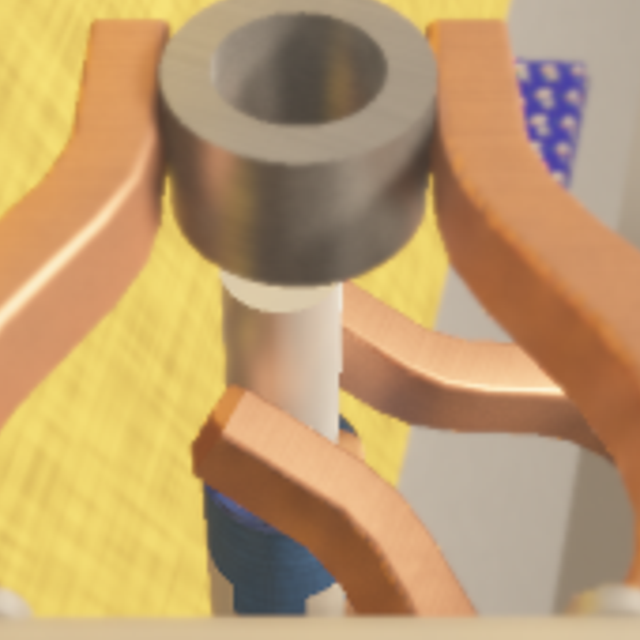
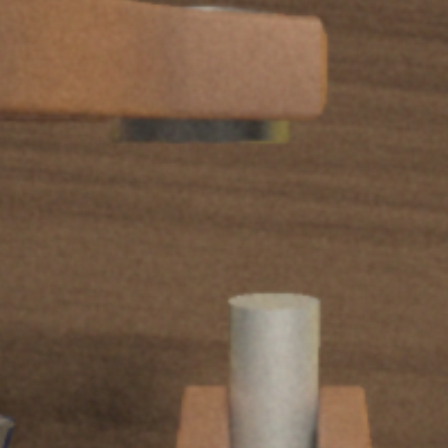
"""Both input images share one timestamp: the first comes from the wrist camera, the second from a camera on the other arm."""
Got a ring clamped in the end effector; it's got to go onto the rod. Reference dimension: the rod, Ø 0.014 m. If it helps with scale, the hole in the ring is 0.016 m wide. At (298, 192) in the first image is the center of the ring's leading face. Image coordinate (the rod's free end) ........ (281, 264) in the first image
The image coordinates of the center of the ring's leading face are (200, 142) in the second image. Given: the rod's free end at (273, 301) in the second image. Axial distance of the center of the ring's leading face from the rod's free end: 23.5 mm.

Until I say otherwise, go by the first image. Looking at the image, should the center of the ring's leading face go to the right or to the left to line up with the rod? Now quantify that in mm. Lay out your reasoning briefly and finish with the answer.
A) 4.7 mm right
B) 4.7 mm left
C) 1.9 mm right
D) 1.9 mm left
Leading end at (298, 192), rod at (281, 264)
Gap along the axis ≈ 23.5 mm
Pushed straight on, it lands at (298, 348)
Its miss has a component of 16.9 px to the right
Scale that way ≈ 9.09 px/mm
Offset = 16.9 / 9.09 = 1.9 mm
Answer: D
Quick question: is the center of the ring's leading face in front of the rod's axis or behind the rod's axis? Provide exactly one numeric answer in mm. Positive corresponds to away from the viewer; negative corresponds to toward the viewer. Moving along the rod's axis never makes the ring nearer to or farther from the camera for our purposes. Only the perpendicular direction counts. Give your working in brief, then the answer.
The first image: leading end at (298, 192), rod at (281, 264)
The second image: leading end at (200, 142), rod at (273, 301)
Let g be the gap along the axis, d the offset away from the first image's camera, and s the offset to the right in the first image
s ≈ 1.9 mm
In the first image it looks 6.9 mm out along the axis: 0.67 g + 0.74 d - 0.01 s = 6.9
In the second image it looks 21.9 mm out along the axis: 0.98 g + 0.07 d - 0.17 s = 21.9
Solving: g = 23.5 mm, d = -12.0 mm
Answer: -12.0
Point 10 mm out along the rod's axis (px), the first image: (280, 202)
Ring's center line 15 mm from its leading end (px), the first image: (298, 73)
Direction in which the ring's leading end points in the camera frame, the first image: [0.00, 0.78, 0.63]
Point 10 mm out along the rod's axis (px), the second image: (274, 235)
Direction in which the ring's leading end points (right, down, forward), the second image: [-0.01, 0.96, 0.27]
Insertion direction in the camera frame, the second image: [-0.01, 0.96, 0.27]
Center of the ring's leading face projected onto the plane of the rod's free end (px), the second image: (204, 308)
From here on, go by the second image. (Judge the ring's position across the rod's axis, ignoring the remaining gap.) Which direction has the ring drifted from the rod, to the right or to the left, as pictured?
It has drifted to the left.
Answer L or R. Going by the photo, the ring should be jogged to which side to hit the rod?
R
